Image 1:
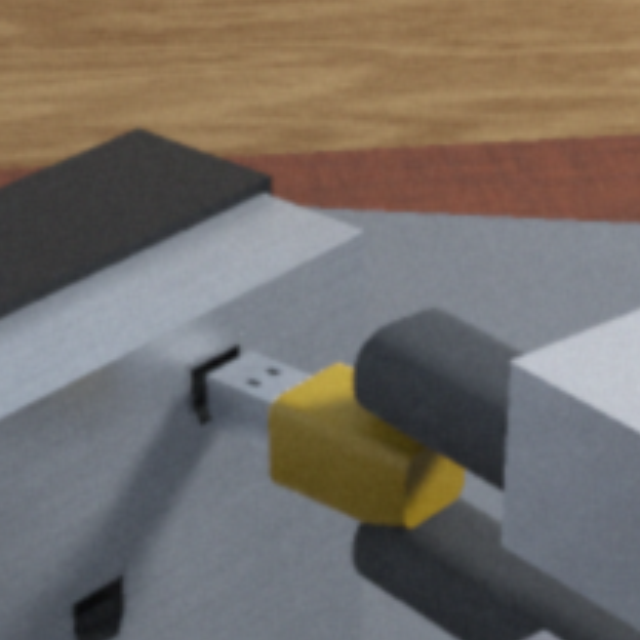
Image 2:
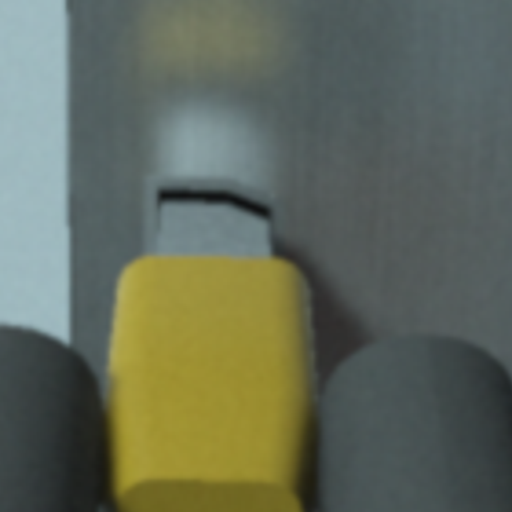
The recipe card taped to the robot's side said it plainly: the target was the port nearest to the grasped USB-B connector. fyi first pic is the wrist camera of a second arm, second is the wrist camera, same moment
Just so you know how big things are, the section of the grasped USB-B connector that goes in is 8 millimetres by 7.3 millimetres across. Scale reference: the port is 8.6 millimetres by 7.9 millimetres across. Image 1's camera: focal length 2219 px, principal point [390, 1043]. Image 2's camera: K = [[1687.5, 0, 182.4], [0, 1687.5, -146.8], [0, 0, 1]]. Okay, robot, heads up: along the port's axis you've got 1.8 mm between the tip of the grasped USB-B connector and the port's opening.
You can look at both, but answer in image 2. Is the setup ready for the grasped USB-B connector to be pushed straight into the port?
Yes. It's lined up and straight, so slide it straight in.
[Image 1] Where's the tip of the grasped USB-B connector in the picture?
[228, 390]
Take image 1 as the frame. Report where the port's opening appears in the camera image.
[215, 387]
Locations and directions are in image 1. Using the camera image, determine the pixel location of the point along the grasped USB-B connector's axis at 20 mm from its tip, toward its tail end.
[356, 444]
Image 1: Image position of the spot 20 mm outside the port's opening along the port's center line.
[343, 441]
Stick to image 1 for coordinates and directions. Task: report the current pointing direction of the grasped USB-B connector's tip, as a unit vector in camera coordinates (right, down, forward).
[-0.78, -0.45, 0.45]
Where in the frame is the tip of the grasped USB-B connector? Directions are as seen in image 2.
[213, 255]
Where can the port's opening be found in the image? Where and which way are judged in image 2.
[214, 245]
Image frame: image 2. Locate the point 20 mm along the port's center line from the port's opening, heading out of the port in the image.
[212, 419]
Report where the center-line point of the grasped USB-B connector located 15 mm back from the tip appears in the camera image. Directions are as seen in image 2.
[211, 382]
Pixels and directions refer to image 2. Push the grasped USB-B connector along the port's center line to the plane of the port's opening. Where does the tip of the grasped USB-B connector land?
[214, 241]
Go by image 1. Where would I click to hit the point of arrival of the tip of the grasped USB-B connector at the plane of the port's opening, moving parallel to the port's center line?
[217, 385]
